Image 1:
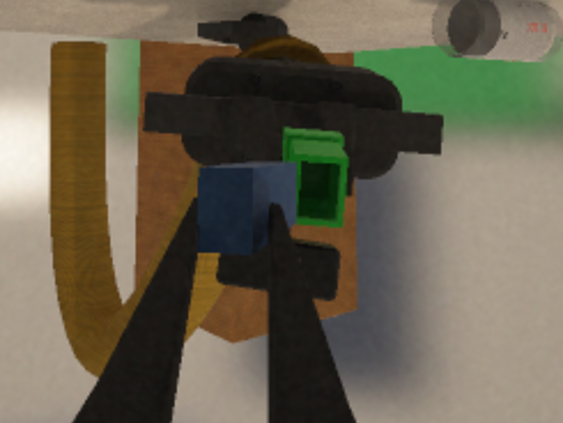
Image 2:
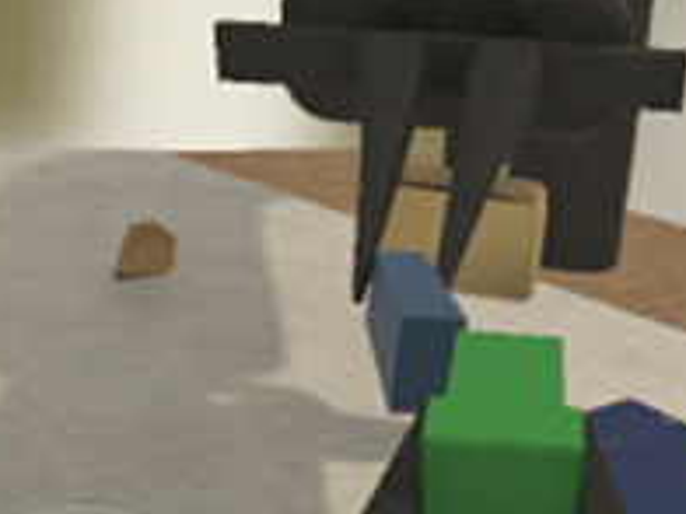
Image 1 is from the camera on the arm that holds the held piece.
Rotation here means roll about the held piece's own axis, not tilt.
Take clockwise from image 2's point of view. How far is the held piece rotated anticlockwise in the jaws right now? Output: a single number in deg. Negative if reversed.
-4
